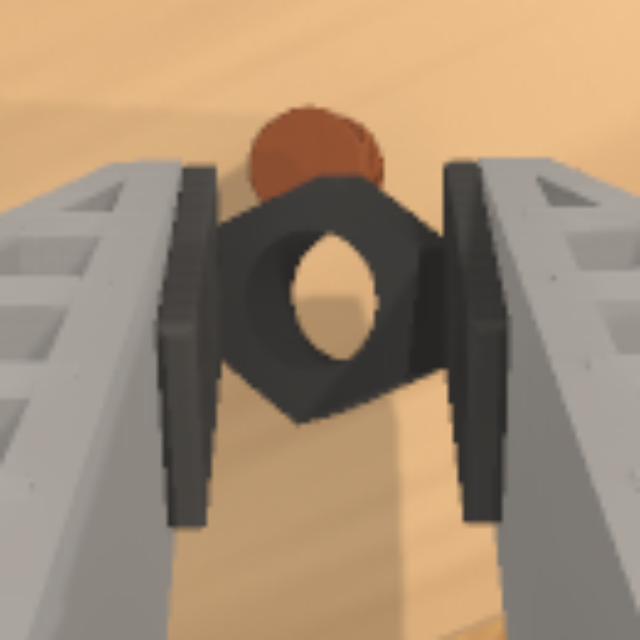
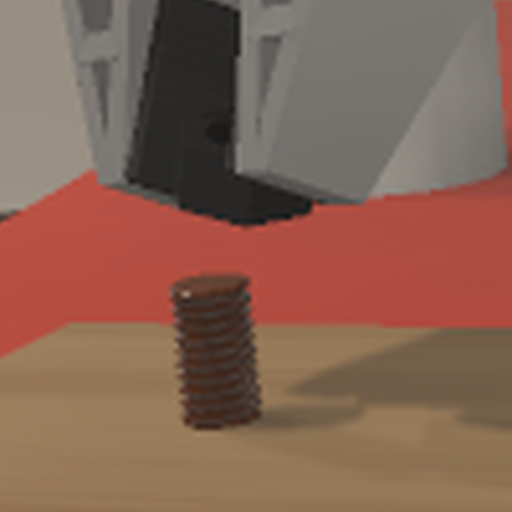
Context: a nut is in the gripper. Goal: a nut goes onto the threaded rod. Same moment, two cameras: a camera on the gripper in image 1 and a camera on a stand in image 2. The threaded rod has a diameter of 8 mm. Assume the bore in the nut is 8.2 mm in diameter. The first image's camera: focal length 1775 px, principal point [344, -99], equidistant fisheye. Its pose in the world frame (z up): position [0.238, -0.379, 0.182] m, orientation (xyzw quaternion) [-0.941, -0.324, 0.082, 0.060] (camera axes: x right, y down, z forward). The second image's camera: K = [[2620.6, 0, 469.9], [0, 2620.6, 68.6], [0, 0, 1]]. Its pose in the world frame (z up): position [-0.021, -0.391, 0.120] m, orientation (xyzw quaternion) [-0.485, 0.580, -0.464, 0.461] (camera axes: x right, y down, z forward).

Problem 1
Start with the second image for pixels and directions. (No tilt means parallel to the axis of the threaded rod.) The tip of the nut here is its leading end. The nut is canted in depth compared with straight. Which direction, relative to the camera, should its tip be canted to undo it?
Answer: Toward the camera

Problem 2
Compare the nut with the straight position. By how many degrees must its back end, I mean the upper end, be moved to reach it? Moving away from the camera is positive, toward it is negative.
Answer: +13°

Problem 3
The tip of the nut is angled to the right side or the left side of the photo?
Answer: It is angled to the left side.

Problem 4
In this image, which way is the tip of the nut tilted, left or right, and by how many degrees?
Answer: Left, 9 degrees

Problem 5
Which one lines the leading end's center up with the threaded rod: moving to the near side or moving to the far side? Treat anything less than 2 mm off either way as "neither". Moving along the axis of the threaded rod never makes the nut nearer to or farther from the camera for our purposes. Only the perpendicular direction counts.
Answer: near side

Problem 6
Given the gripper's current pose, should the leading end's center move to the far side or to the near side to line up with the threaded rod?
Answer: near side
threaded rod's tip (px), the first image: [305, 166]
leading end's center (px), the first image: [354, 295]
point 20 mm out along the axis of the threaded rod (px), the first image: [255, 159]
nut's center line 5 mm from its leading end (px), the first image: [321, 299]
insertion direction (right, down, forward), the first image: [0.11, 0.17, 0.98]
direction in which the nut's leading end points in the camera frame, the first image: [0.38, 0.16, 0.91]
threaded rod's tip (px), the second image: [208, 282]
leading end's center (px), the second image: [242, 198]
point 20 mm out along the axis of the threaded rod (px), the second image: [187, 74]
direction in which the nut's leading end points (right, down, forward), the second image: [-0.11, 0.93, 0.34]
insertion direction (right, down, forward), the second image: [0.08, 0.99, 0.14]
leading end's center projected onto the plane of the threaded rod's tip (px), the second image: [248, 260]
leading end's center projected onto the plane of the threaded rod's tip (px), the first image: [364, 290]

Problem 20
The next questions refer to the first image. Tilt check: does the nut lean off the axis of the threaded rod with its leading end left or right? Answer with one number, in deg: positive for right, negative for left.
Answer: 16

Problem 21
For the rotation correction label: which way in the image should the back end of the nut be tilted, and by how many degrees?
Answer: Right, 16°

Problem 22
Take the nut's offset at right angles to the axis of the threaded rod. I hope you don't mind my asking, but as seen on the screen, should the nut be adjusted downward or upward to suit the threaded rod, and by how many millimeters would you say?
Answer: Upward, 8.1 mm

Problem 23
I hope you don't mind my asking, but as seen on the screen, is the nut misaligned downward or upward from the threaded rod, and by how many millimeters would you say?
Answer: Downward, 8.1 mm
